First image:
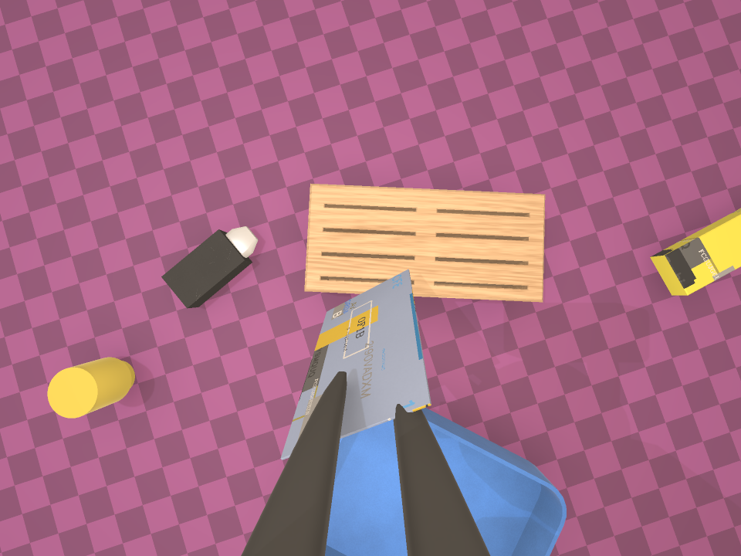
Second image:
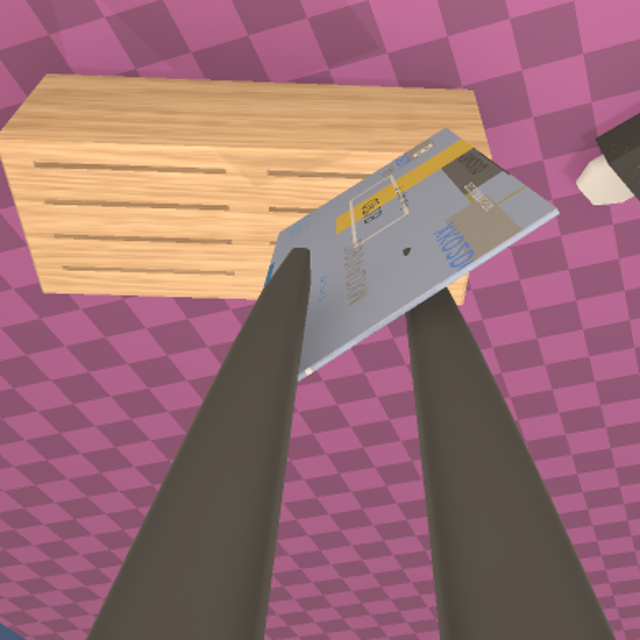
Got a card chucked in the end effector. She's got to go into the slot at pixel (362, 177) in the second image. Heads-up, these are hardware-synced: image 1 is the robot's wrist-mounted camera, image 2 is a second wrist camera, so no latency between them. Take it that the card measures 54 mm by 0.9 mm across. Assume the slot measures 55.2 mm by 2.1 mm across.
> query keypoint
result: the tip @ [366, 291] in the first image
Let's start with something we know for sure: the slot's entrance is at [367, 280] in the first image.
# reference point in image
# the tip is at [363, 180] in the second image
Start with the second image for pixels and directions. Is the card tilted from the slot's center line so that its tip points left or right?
left

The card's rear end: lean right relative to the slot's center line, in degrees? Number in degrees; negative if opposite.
3

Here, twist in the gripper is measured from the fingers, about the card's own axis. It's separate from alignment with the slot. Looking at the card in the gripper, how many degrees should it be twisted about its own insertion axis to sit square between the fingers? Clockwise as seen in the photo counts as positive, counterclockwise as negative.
32°

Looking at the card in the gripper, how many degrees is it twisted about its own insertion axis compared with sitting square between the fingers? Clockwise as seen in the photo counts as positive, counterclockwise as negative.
-32°

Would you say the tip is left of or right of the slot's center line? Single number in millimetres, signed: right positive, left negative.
0.4

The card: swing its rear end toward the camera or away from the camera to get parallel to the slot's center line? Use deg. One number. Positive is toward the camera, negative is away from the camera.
-30

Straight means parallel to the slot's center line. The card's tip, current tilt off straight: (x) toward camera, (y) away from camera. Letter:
y

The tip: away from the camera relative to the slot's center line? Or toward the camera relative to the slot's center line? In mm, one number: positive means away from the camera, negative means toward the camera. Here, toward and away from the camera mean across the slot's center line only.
-6.8

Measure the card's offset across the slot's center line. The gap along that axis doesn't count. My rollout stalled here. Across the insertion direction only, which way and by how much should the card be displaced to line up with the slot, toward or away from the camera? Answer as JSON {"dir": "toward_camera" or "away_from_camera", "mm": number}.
{"dir": "away_from_camera", "mm": 6.8}

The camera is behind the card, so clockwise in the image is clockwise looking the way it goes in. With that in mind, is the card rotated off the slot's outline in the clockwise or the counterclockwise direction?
It's rotated off in the counterclockwise direction.

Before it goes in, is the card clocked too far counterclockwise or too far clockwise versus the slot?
counterclockwise
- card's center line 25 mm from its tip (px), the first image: [363, 317]
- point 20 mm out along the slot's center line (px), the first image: [366, 278]
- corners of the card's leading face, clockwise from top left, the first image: [328, 310], [406, 270], [406, 271], [329, 311]
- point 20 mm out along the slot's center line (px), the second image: [362, 228]
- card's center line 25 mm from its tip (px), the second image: [369, 203]
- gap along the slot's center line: 8.9 mm
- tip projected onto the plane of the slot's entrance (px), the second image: [363, 159]
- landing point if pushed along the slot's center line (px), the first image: [366, 291]

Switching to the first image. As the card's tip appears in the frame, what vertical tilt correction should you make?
Tip tilted down

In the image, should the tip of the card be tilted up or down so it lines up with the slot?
down
